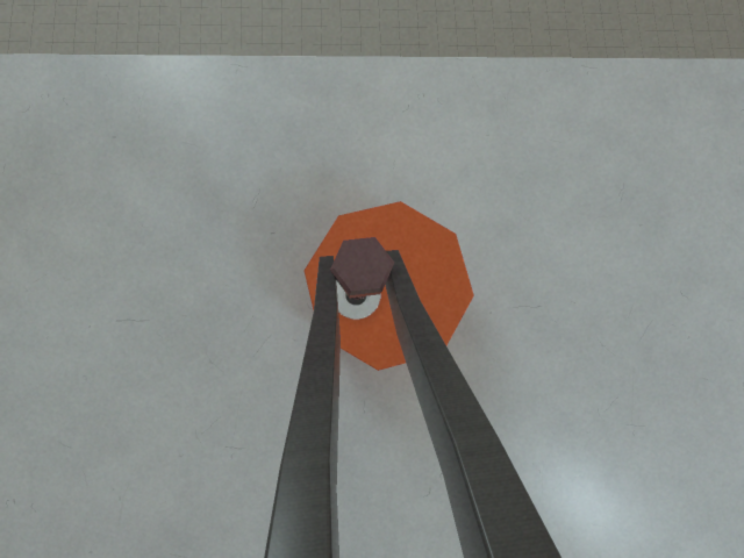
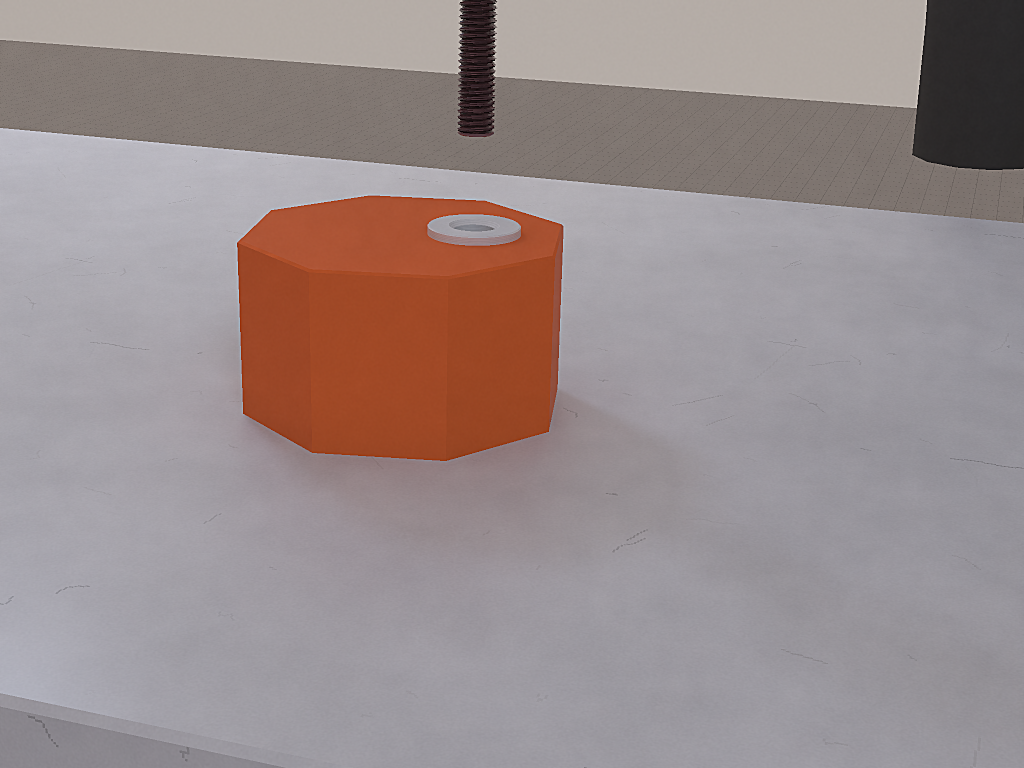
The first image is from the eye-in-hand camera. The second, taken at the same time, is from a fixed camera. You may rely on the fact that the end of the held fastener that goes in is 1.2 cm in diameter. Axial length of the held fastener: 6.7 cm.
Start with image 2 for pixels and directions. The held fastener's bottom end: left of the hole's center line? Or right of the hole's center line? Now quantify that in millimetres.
0.1 mm left
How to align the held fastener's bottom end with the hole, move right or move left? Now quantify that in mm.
0.1 mm right
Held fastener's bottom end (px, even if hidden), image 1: (357, 288)
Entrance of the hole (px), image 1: (356, 294)
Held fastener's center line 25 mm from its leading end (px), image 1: (359, 282)
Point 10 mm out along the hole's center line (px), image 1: (356, 292)
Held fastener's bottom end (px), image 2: (475, 133)
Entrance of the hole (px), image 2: (474, 225)
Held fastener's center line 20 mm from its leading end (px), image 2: (477, 69)
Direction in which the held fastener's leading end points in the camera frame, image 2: [-0.03, 0.94, 0.34]
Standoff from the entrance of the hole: 29.3 mm
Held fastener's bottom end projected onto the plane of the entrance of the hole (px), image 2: (474, 224)
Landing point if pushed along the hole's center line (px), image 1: (356, 294)
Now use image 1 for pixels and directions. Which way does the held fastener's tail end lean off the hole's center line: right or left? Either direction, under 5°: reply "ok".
ok
